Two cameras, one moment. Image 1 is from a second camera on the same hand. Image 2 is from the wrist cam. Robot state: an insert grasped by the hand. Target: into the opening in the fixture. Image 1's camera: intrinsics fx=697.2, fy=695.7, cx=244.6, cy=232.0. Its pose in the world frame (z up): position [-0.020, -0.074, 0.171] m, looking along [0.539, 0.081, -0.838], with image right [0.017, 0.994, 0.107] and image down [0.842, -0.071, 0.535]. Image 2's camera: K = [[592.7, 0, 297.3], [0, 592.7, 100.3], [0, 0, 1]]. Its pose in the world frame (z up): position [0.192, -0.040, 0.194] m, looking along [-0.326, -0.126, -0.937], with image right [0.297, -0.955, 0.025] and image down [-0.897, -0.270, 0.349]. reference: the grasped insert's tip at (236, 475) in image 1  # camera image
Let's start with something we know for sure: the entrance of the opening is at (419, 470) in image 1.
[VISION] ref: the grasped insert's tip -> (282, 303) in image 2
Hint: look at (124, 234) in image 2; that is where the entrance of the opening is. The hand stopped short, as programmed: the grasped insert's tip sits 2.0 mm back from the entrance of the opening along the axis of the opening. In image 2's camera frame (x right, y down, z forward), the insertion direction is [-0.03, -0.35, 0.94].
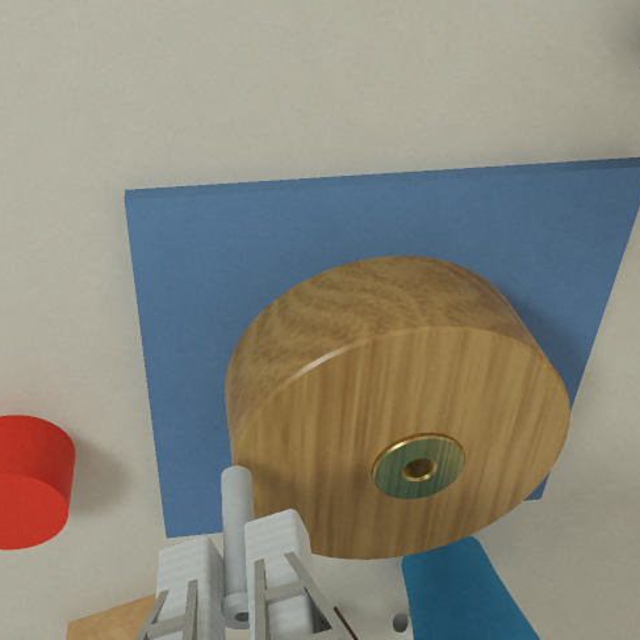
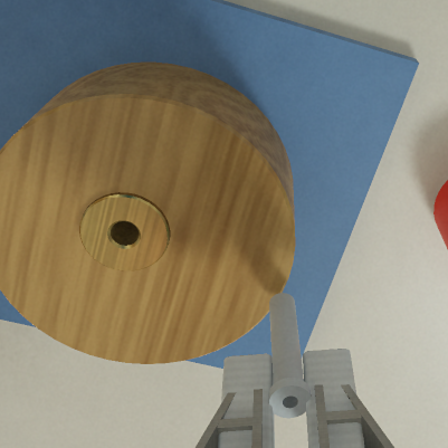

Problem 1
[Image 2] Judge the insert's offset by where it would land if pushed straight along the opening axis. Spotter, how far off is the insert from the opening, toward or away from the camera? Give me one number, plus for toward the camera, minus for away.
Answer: -10.3 mm
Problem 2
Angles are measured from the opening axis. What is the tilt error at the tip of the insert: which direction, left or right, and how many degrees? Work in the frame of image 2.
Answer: Left, 3°
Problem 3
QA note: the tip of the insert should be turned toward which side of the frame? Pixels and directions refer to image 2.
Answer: Right
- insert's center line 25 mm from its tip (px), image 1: (242, 593)
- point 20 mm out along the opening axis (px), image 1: (452, 553)
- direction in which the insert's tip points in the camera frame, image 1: [-0.05, -0.55, 0.83]
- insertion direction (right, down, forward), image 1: [-0.11, -0.53, 0.84]
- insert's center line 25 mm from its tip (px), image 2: (288, 385)
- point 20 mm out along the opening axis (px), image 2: (99, 290)
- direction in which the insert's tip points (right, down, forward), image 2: [-0.08, -0.35, 0.93]
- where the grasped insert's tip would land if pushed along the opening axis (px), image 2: (282, 297)
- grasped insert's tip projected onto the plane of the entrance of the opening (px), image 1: (235, 467)
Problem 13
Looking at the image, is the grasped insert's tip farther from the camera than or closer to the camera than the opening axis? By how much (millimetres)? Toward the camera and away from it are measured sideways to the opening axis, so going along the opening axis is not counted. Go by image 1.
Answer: closer, 15.3 mm
